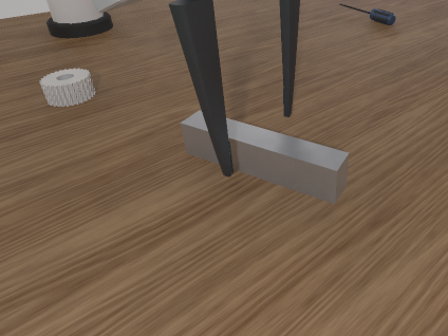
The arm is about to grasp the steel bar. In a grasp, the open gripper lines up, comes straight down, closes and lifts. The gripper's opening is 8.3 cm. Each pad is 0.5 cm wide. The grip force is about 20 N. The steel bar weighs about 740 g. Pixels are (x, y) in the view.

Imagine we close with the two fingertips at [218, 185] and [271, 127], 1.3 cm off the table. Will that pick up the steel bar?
Yes.
